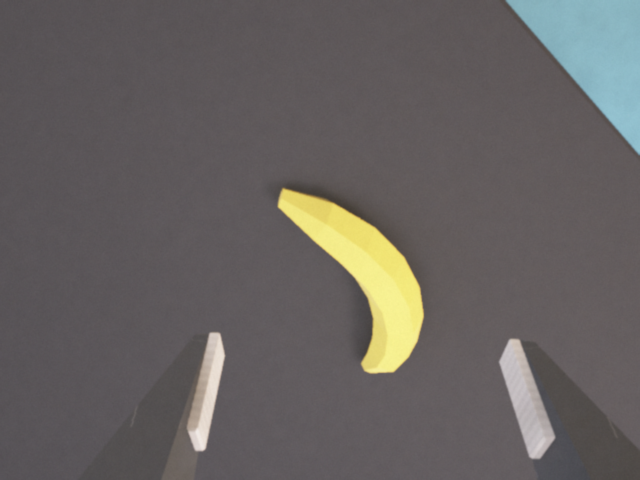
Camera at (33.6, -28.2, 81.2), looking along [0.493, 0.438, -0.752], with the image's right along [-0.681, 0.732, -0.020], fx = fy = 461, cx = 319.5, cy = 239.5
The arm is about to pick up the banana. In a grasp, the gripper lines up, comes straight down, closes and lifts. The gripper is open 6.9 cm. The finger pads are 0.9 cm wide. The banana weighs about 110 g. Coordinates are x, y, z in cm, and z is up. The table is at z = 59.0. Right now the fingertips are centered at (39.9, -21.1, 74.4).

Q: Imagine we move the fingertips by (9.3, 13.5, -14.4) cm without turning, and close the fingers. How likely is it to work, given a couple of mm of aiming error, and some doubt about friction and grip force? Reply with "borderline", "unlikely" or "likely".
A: likely

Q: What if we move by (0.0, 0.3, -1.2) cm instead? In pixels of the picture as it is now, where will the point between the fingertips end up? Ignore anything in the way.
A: (367, 312)

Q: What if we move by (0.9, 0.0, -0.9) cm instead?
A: (336, 332)

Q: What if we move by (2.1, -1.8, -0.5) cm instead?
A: (254, 336)

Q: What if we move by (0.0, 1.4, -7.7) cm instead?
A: (378, 195)

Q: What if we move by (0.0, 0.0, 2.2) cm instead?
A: (368, 436)

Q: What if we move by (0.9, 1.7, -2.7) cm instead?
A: (375, 311)

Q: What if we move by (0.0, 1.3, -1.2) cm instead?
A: (392, 328)

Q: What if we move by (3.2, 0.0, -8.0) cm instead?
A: (296, 217)
